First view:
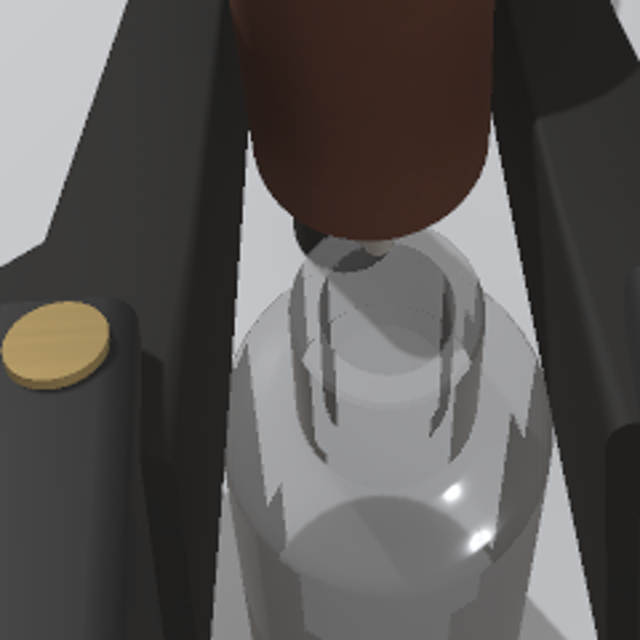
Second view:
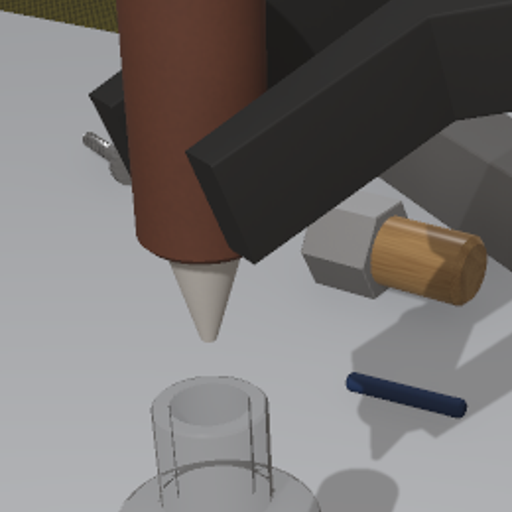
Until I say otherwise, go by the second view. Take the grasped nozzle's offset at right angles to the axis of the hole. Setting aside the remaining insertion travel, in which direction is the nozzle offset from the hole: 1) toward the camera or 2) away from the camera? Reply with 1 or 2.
1
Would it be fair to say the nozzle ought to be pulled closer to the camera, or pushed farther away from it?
pushed
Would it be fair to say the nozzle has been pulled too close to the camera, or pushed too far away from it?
pulled
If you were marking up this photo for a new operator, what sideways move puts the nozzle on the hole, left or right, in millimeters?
Left, 0.6 mm
